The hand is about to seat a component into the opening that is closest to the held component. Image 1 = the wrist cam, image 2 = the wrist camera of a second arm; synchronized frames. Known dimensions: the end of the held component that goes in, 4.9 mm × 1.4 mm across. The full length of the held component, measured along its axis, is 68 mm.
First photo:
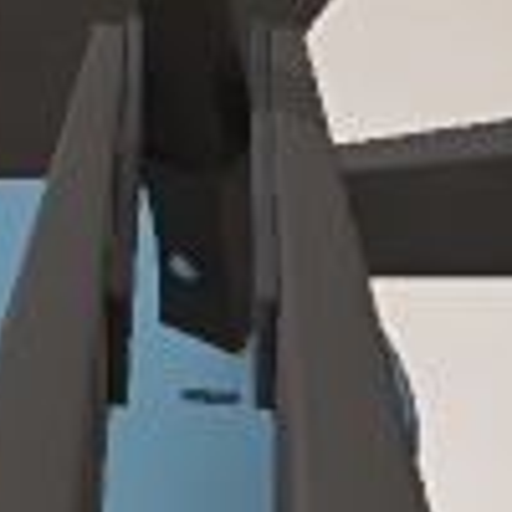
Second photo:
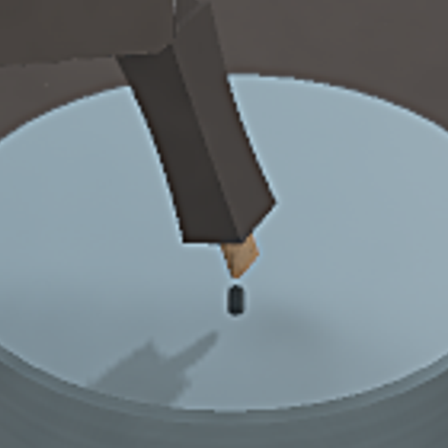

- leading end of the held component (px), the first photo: (222, 343)
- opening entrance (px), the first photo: (211, 396)
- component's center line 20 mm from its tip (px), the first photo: (206, 199)
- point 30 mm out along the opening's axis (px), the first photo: (226, 103)
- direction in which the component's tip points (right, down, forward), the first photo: [0.08, 0.69, 0.72]
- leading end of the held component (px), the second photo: (245, 265)
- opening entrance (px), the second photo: (236, 300)
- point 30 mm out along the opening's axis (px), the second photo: (236, 48)
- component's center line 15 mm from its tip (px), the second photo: (201, 140)
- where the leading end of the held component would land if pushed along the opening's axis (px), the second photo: (245, 304)
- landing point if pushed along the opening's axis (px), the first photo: (219, 390)
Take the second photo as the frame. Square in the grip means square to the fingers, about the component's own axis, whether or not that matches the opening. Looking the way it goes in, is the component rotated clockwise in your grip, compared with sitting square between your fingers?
Yes
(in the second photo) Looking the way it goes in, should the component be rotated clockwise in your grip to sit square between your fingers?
No
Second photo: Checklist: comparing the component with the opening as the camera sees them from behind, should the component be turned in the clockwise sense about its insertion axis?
No
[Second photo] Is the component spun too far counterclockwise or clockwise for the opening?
Clockwise
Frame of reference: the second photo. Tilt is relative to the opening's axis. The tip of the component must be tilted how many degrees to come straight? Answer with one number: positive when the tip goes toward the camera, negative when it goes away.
-6°
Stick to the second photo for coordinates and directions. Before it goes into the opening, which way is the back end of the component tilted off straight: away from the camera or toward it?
The back end is tilted 6° away from the camera.
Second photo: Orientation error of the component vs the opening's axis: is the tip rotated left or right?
right
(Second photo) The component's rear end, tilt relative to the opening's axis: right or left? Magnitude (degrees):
17° left
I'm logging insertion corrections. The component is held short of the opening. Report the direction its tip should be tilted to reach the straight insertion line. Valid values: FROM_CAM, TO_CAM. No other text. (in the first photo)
TO_CAM
